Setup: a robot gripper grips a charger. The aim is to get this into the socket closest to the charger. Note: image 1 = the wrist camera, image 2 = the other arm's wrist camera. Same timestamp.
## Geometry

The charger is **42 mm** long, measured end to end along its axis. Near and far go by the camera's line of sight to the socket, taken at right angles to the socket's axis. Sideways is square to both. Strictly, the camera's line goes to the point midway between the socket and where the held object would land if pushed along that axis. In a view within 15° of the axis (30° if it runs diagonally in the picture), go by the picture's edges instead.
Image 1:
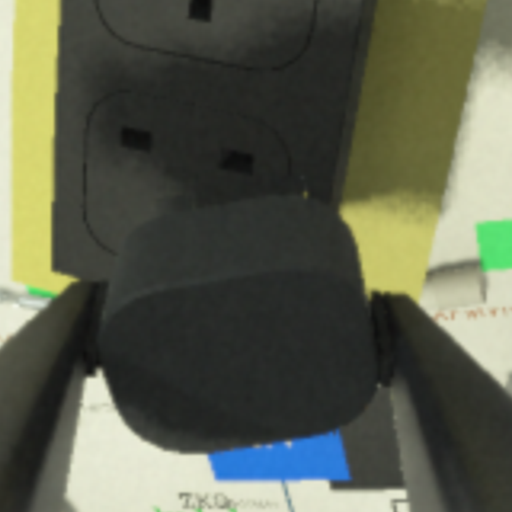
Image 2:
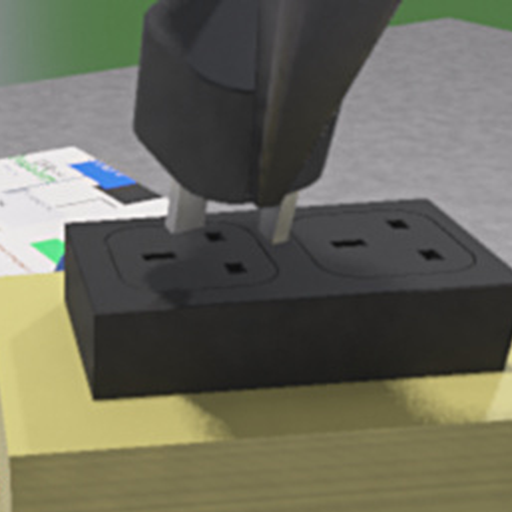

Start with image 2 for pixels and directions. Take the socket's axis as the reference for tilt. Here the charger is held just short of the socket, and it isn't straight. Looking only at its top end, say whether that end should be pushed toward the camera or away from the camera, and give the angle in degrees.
Away from the camera, 14°
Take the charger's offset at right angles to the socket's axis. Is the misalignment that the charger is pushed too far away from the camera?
No
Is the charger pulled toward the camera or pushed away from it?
pulled
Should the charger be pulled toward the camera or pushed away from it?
pushed
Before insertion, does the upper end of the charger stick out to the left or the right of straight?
right
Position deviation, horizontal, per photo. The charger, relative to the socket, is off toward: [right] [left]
Right
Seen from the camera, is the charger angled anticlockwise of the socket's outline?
Yes
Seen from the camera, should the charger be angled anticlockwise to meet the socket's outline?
No
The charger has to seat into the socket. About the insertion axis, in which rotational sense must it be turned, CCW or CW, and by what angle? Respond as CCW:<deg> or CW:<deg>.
CW:18
